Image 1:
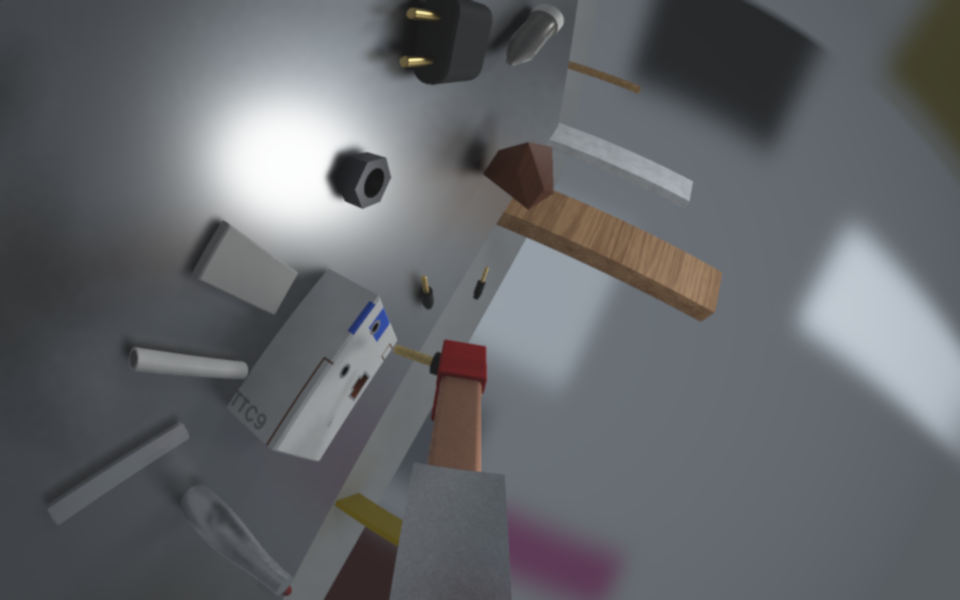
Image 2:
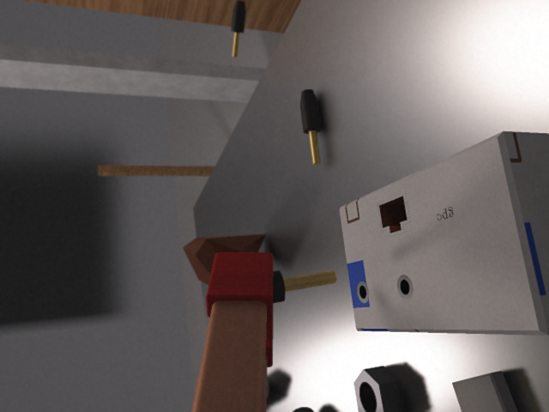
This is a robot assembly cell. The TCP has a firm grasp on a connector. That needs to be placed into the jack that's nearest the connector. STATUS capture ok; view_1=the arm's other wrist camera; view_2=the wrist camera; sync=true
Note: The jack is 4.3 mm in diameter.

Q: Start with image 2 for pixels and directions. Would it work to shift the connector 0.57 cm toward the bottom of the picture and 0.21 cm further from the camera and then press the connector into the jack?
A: Not yet. Swing the connector's back end 4° toward the top of the picture and 8° nearer to the camera, pivoting on its leading end. Then make that move, and guide it straight in.
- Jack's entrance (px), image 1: [375, 327]
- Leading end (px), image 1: [395, 348]
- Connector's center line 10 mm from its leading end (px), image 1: [416, 356]
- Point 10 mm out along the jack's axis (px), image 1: [394, 338]
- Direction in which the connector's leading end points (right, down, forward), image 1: [-0.94, -0.28, 0.18]
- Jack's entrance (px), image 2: [363, 292]
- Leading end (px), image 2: [335, 276]
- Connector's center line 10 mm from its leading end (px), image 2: [305, 281]
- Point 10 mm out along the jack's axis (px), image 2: [336, 295]
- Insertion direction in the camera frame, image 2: [0.93, -0.02, 0.38]
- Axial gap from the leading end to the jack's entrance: 1.06 cm
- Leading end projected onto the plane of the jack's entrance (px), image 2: [364, 273]
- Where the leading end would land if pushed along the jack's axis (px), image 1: [375, 337]

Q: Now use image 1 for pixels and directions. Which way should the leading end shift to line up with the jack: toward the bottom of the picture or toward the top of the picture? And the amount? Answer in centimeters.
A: Up, 0.36 cm
